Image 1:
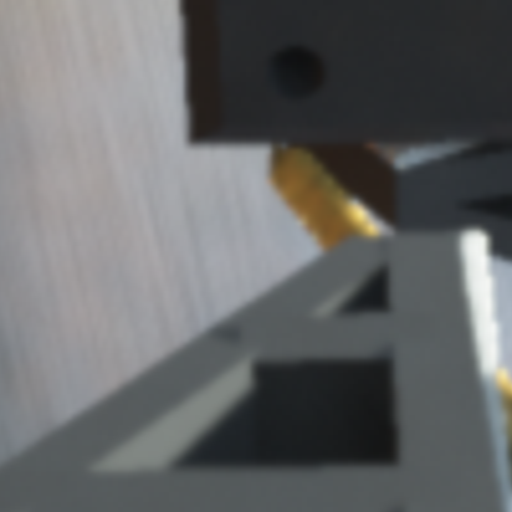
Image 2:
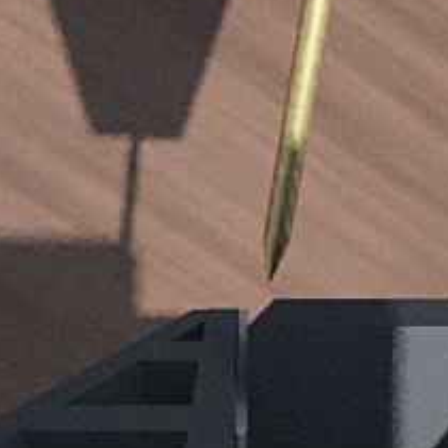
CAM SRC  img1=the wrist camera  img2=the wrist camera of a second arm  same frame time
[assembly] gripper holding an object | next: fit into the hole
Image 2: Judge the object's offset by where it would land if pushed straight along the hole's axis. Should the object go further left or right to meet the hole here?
right

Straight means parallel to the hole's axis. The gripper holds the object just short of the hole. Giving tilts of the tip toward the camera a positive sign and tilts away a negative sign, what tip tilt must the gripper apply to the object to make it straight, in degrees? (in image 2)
+16°

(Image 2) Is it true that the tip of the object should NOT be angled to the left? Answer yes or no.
yes

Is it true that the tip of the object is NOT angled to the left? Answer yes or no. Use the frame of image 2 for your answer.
no

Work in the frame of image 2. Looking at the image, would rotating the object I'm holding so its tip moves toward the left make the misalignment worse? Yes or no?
Yes

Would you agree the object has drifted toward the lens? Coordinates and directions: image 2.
No

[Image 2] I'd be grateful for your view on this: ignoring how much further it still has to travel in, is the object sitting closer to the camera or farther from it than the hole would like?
farther

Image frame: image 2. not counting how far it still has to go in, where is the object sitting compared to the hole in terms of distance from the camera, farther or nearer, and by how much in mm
farther, 1.2 mm
